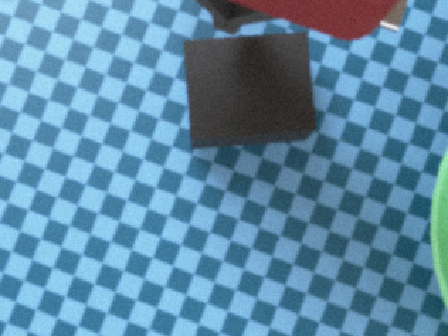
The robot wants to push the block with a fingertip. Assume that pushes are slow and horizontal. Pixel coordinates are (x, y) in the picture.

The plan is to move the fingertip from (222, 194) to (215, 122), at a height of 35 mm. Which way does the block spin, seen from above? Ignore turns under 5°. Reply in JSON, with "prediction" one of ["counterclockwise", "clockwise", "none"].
{"prediction": "clockwise"}

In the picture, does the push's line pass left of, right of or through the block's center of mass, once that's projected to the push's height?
Left of it

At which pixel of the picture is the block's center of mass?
(246, 92)

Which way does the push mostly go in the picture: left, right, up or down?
up
